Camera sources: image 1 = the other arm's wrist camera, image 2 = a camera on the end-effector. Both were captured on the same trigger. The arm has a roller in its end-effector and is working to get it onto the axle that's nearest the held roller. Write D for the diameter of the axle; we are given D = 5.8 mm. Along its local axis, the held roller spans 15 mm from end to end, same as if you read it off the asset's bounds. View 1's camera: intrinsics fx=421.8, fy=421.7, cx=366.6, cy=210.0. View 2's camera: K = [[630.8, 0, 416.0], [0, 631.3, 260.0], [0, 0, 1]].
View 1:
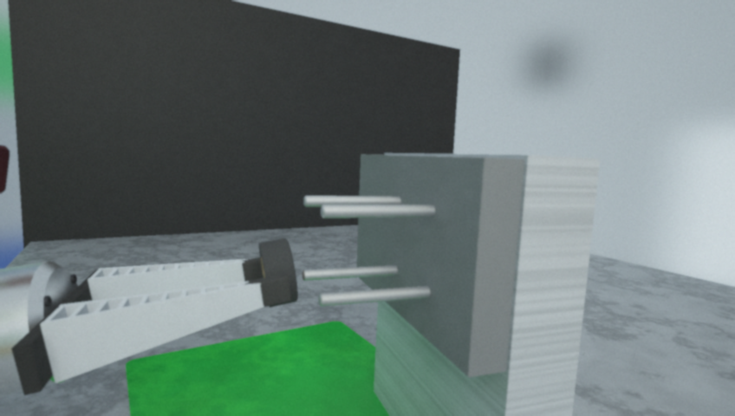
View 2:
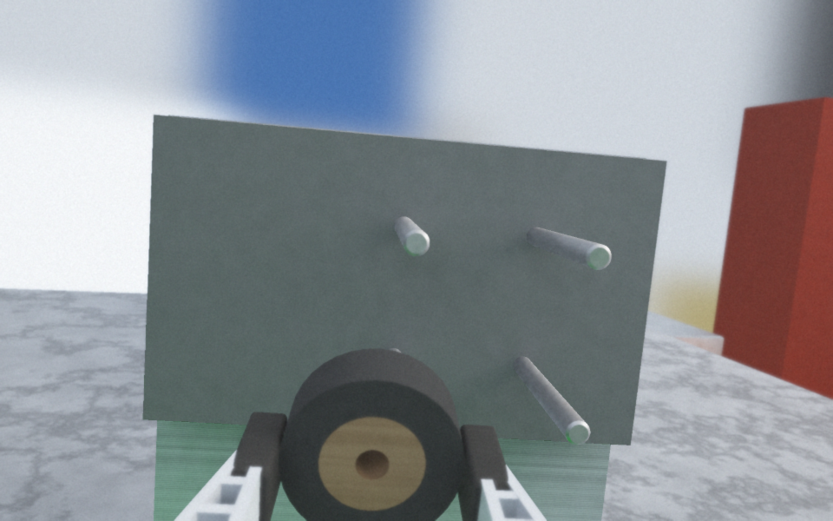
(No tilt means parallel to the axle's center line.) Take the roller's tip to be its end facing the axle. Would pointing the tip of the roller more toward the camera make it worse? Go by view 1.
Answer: Yes

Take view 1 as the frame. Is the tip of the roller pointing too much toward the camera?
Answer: Yes
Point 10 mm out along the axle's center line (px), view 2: (403, 442)
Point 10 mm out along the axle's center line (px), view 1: (284, 276)
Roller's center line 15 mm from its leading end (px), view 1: (264, 274)
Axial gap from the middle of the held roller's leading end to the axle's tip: 5.1 mm

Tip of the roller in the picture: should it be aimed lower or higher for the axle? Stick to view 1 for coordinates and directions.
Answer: lower

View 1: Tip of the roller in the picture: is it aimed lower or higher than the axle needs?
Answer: higher
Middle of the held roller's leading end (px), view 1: (291, 269)
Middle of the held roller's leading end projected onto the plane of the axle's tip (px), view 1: (300, 269)
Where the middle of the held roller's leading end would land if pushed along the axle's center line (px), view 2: (373, 415)
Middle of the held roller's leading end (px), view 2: (373, 423)

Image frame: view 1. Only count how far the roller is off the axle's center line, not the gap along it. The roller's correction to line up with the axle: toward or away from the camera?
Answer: Toward

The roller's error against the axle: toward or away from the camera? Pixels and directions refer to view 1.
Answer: Away
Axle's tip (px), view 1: (302, 275)
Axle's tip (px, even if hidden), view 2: (401, 424)
